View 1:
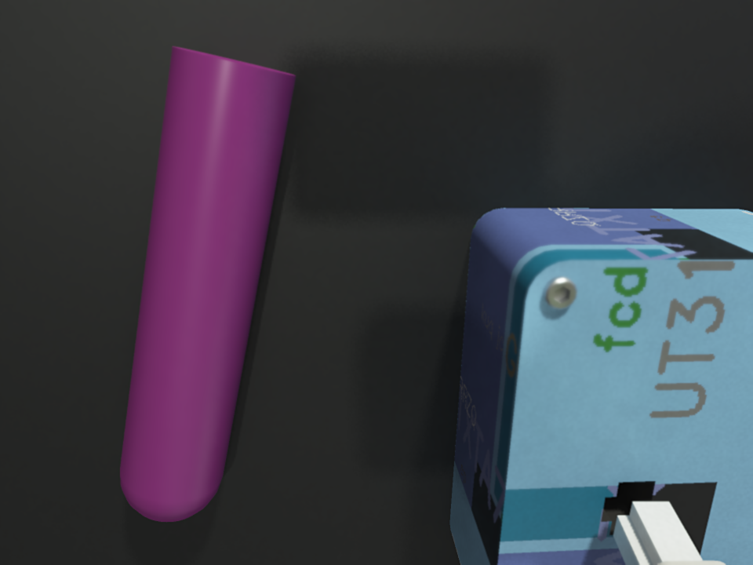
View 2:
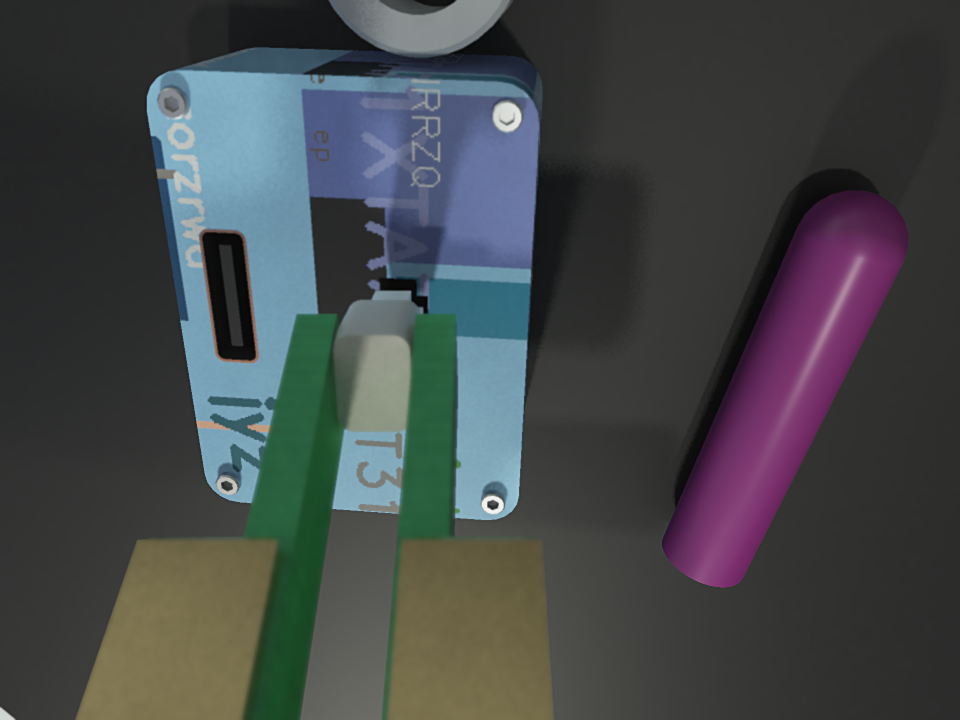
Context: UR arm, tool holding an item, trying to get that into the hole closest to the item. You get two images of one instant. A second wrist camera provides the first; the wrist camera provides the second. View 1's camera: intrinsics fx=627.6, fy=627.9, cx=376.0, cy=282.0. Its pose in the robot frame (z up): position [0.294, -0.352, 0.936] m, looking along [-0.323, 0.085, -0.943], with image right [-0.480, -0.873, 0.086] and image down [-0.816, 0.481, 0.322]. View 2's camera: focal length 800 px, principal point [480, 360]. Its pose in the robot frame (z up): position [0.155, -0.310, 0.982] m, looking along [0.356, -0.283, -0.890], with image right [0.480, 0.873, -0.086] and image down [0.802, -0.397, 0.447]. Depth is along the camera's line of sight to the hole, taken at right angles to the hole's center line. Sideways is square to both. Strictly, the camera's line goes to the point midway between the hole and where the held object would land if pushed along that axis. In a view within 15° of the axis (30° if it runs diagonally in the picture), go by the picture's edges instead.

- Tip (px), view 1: [644, 524]
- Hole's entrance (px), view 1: [632, 508]
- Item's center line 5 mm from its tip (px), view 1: [655, 546]
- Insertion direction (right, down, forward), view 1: [-0.09, -0.32, 0.94]
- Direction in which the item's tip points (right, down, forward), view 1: [0.00, -0.42, 0.91]
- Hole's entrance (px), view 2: [398, 307]
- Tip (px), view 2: [394, 319]
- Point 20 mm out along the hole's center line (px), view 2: [378, 352]
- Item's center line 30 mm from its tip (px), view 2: [375, 378]
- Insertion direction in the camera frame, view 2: [0.09, -0.45, 0.89]
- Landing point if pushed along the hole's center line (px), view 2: [399, 309]
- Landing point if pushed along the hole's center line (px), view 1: [631, 507]
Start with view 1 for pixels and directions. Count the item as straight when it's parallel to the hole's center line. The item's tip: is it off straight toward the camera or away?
Toward, by 2°.
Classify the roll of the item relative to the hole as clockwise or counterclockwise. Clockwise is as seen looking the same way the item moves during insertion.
Counterclockwise
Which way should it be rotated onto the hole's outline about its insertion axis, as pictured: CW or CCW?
CW
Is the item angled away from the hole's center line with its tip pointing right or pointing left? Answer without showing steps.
Right
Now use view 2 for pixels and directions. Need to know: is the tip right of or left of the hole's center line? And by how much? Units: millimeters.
Right, 0.2 mm
